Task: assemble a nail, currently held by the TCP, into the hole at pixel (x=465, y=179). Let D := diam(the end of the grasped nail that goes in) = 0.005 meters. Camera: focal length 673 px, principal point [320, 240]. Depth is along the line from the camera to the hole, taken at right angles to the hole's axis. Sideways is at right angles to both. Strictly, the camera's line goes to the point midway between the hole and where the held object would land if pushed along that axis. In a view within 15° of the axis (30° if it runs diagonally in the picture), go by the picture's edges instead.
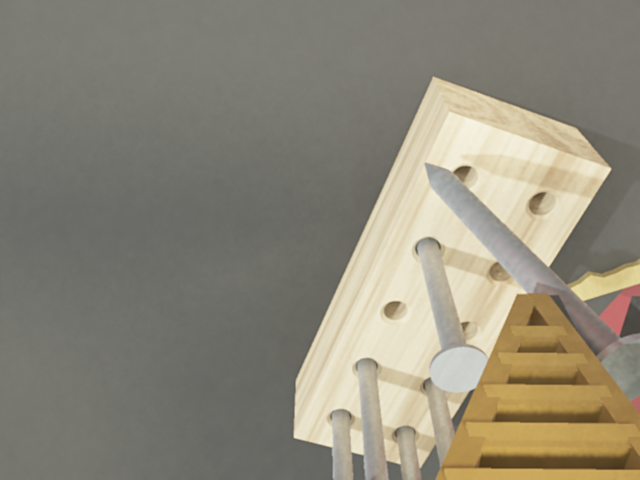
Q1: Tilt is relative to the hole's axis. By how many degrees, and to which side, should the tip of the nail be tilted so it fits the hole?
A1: 14° to the right
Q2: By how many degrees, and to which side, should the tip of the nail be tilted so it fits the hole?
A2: 14° to the right
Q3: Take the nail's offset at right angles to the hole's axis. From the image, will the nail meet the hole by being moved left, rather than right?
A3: No
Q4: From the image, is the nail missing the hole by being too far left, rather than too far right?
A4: Yes
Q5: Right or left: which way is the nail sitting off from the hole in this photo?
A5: left
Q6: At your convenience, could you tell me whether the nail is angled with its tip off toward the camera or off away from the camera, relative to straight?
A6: Toward
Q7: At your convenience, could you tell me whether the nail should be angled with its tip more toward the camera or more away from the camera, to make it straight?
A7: Away
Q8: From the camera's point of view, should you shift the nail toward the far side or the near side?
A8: The far side
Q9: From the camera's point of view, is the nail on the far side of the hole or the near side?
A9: The near side
